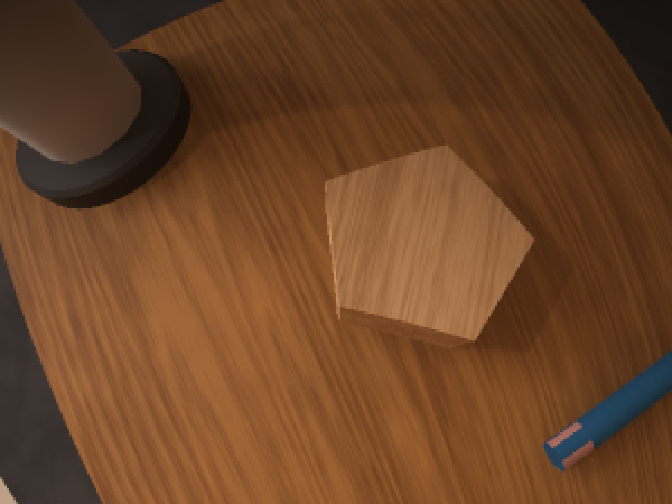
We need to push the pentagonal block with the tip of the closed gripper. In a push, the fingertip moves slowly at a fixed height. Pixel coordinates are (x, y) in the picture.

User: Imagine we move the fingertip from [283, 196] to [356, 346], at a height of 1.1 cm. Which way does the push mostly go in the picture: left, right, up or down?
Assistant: down

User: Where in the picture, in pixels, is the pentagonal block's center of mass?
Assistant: [418, 250]

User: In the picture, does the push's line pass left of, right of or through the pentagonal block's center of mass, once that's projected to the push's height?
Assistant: Left of it

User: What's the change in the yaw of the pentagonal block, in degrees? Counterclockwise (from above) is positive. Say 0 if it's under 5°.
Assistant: 14
